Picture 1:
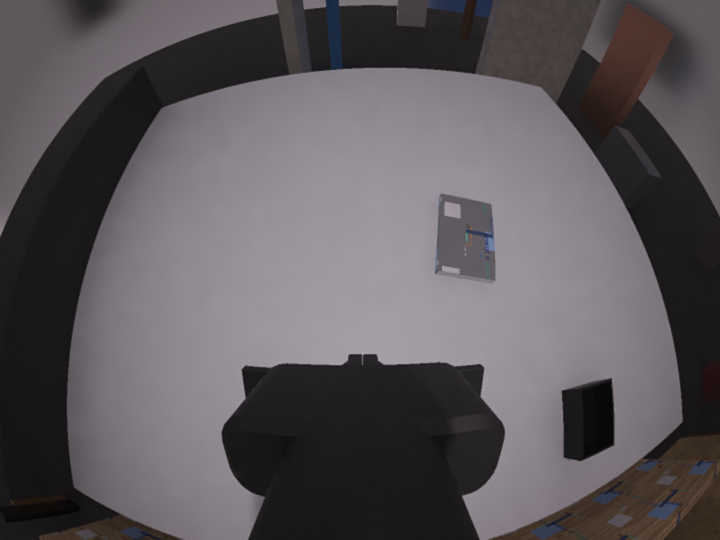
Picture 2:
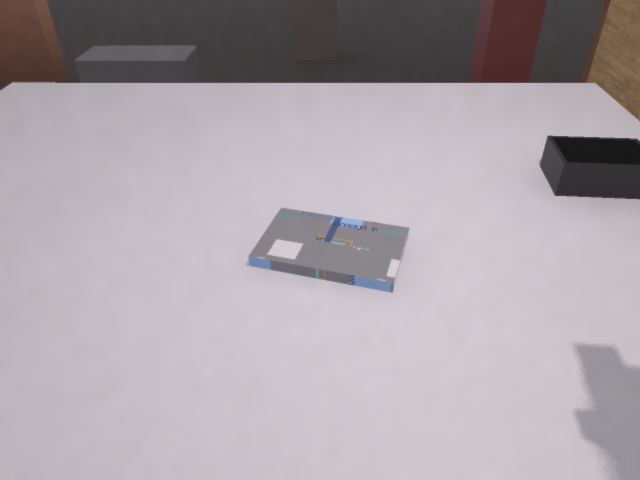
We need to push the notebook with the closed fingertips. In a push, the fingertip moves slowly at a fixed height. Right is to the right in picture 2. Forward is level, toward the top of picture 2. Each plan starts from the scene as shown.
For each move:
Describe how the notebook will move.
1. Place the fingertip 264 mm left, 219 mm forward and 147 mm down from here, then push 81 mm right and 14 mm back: It slides, and turns clockwise by about 15° (seen from above).
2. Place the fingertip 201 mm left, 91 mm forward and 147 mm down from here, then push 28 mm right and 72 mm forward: It slides, and turns clockwise by about 10° (seen from above).
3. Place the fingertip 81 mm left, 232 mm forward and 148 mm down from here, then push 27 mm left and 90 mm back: It slides, and turns clockwise by about 30° (seen from above).
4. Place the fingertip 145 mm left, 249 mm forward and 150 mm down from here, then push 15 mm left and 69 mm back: It slides along with almost no turn.
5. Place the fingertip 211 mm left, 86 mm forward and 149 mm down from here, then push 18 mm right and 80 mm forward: It slides, and turns clockwise by about 25° (seen from above).
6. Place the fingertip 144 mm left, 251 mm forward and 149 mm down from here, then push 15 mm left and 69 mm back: It slides along with almost no turn.
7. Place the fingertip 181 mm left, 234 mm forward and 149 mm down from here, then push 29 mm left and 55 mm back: It slides, and turns counterclockwise by about 30° (seen from above).
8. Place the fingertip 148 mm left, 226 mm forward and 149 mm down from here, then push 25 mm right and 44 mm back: It slides, and turns clockwise by about 15° (seen from above).
